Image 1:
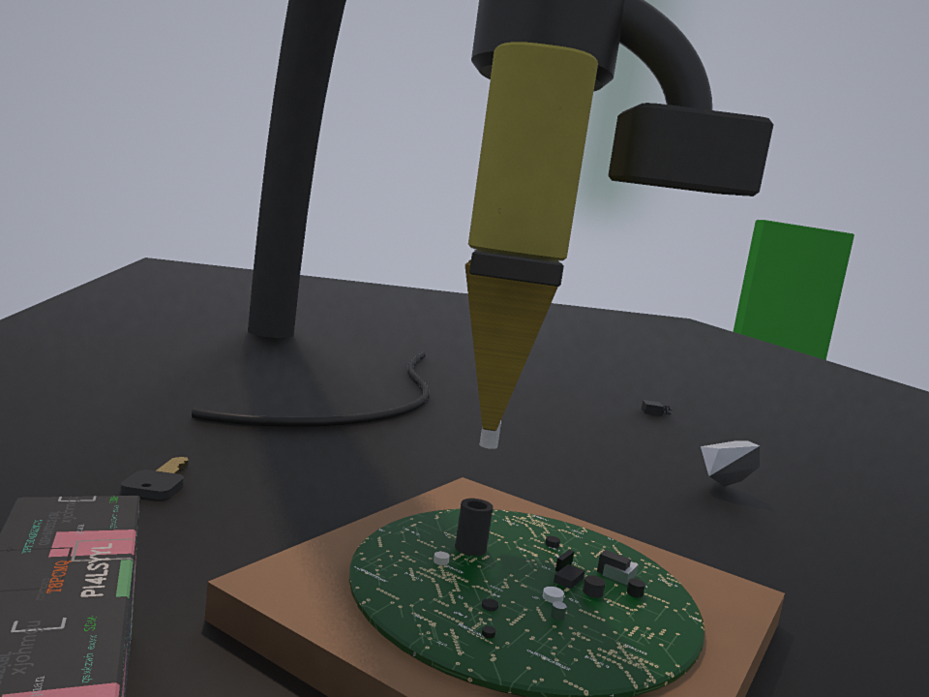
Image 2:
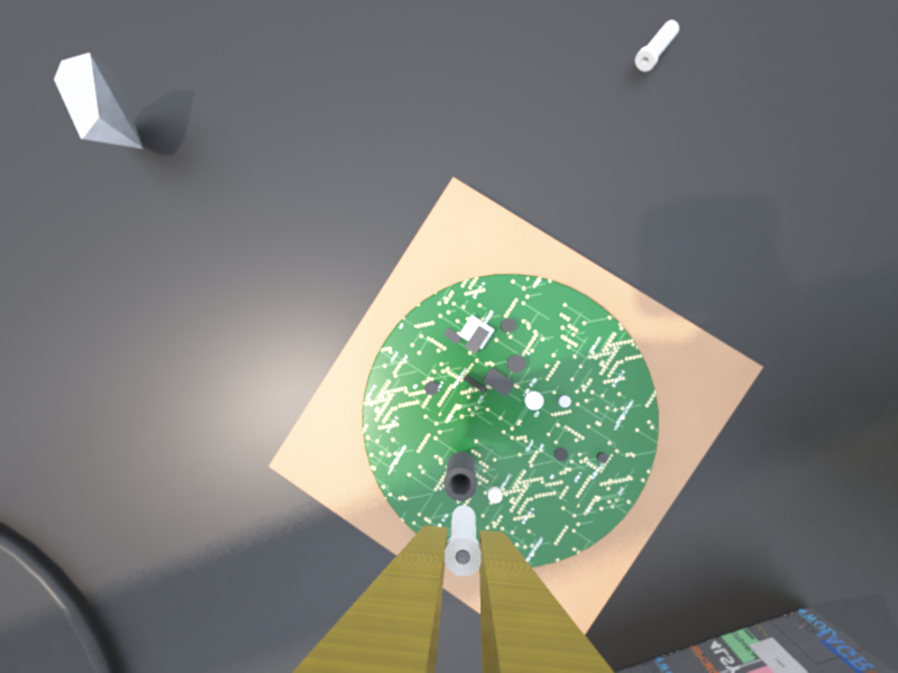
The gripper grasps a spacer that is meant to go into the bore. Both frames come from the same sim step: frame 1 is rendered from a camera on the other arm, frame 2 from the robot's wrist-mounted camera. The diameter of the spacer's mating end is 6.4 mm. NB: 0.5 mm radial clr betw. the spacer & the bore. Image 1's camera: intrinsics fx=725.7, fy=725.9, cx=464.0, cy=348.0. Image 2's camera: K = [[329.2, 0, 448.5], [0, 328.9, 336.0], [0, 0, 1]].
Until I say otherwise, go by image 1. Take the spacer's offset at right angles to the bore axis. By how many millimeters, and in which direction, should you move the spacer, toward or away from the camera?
1.4 mm away from the camera

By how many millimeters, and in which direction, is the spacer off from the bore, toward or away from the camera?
1.4 mm toward the camera

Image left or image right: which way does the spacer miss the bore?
Image right

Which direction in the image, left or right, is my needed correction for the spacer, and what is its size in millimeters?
Left, 0.9 mm
